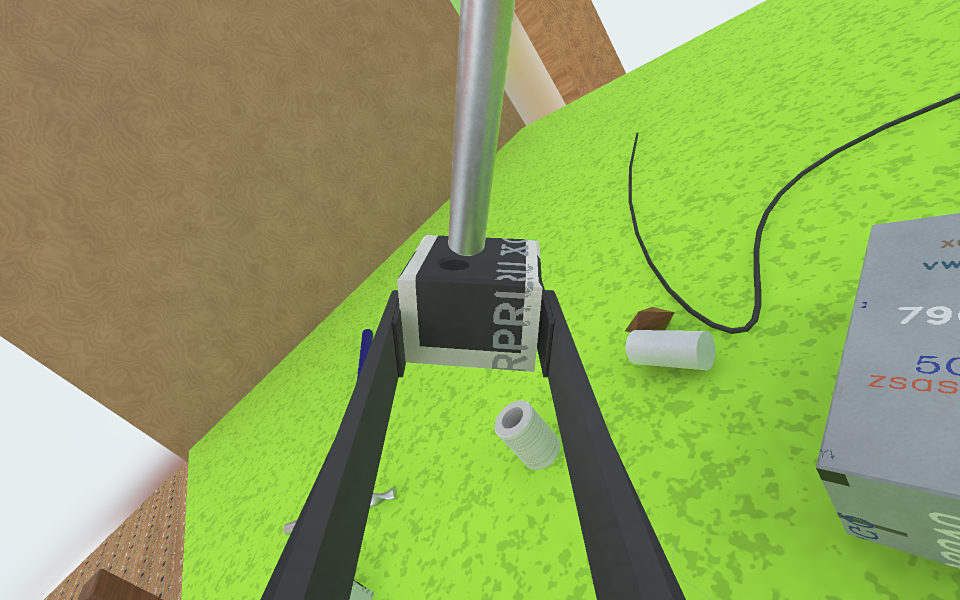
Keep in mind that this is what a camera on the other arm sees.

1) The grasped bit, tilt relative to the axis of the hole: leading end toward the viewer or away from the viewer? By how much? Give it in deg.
15 degrees away
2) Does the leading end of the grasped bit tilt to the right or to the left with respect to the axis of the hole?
left
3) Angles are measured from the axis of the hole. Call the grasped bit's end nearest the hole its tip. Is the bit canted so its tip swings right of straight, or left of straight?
Left
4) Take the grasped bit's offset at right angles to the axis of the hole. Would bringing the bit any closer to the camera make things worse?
Yes
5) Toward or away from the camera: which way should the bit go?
Away from the camera
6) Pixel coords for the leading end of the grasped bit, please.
(466, 247)
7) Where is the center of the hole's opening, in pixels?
(454, 263)
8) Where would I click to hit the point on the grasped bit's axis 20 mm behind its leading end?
(475, 146)
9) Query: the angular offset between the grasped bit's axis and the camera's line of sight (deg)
54
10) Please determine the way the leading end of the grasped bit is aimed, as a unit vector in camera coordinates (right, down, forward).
[-0.08, 0.72, 0.69]
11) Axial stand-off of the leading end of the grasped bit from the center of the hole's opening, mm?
12 mm
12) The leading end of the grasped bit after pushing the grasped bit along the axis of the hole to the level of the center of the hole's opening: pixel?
(466, 299)
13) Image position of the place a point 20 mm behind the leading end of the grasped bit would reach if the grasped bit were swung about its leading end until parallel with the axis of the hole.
(465, 136)
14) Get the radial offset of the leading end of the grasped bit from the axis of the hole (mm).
19
